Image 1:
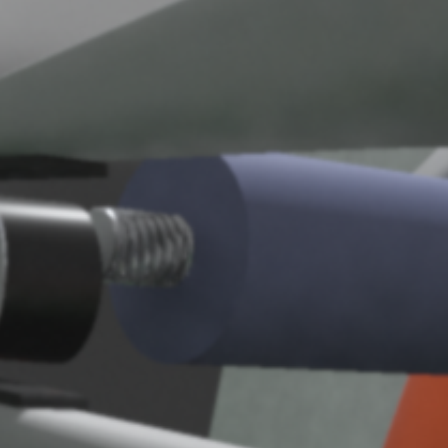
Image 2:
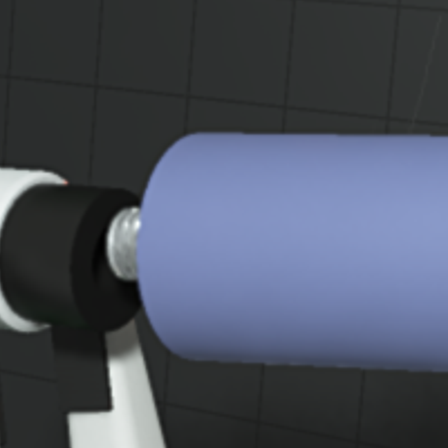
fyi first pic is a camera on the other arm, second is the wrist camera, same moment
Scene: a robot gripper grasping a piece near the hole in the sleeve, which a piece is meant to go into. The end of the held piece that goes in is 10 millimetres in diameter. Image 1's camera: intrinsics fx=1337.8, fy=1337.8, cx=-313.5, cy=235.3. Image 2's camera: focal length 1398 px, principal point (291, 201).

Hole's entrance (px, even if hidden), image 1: (60, 283)
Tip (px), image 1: (94, 244)
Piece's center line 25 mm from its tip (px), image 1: (256, 260)
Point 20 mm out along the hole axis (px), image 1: (201, 295)
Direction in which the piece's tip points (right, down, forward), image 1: [-0.96, -0.09, -0.27]
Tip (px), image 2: (127, 244)
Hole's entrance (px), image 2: (114, 260)
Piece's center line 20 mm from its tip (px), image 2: (254, 248)
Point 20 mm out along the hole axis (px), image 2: (235, 273)
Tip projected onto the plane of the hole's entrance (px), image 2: (91, 240)
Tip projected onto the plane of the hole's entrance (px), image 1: (52, 240)
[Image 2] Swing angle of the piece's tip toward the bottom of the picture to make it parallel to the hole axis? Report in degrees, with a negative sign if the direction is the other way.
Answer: -3
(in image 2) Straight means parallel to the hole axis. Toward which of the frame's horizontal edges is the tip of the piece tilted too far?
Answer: Toward the bottom edge
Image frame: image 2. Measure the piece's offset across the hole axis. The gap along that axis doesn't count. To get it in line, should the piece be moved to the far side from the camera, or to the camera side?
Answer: To the far side from the camera, 5.9 mm.
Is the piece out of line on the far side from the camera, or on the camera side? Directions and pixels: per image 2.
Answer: On the camera side, 5.9 mm.
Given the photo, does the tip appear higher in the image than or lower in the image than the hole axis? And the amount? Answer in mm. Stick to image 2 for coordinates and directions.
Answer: 2.4 mm higher
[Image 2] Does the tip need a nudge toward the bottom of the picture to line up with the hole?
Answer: Yes
